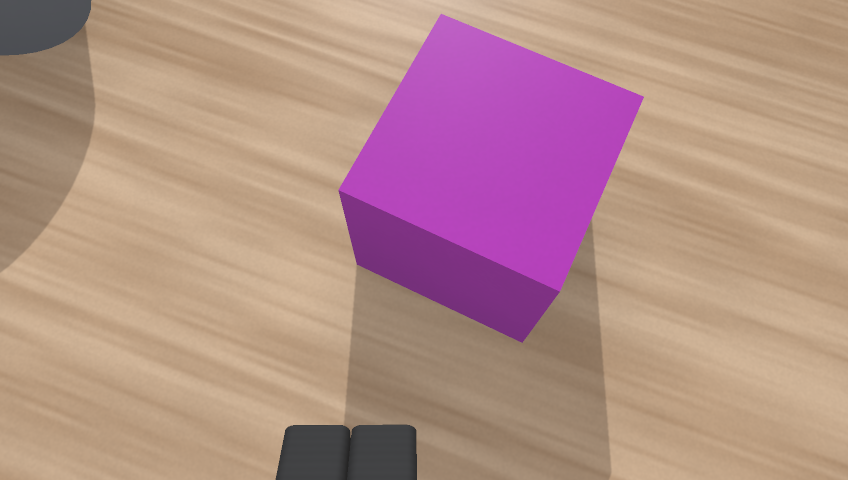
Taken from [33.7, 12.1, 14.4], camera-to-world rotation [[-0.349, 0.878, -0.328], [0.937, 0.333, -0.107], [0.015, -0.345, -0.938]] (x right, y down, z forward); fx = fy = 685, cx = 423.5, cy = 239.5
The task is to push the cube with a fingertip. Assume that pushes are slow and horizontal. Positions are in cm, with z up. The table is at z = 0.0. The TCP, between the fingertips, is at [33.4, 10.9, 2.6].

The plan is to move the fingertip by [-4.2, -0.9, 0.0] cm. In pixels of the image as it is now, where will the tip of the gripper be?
[392, 208]

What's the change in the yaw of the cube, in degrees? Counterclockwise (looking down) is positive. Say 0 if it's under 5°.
-13

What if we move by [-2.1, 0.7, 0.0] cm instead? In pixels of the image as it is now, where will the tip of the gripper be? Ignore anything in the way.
[436, 341]
